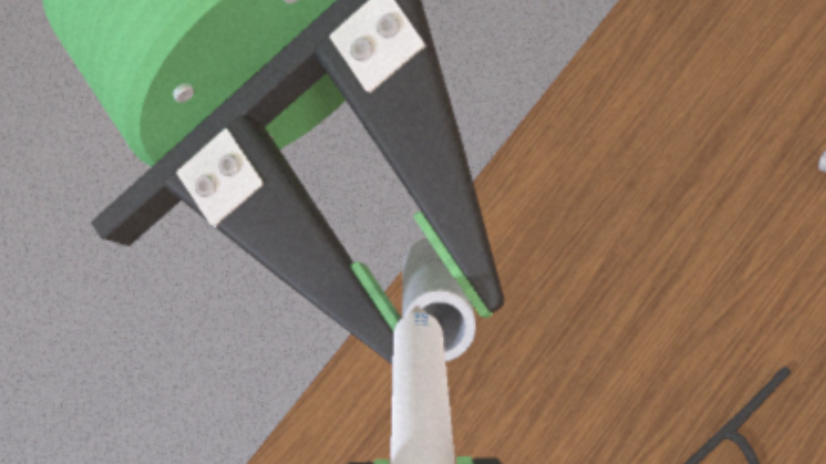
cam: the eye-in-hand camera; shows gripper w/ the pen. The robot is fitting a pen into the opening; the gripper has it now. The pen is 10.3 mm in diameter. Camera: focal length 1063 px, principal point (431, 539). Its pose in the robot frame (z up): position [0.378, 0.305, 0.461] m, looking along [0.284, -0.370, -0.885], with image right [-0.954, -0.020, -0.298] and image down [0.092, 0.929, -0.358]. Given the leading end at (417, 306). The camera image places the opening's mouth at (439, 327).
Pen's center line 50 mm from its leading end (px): (420, 388)
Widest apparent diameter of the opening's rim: 53 px
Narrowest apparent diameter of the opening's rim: 51 px
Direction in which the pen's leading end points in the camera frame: [-0.02, -0.50, 0.87]
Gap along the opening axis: 6.6 mm
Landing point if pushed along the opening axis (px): (416, 297)
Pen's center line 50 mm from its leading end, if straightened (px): (420, 388)

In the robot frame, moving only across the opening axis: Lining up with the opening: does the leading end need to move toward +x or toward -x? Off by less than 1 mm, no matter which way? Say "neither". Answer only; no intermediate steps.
-x

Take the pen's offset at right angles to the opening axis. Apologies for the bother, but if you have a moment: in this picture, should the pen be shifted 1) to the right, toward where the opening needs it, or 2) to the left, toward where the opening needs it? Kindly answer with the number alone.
1

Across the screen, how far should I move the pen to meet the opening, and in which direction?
4.8 mm to the right

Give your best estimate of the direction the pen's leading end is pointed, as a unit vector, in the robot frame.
[0.22, -0.78, -0.58]

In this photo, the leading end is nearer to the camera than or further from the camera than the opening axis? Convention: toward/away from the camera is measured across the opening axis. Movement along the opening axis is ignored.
Nearer

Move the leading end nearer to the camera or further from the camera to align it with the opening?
Further

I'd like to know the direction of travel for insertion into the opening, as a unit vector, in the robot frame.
[0.22, -0.78, -0.58]

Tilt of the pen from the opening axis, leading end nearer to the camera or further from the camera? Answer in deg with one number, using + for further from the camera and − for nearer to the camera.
0
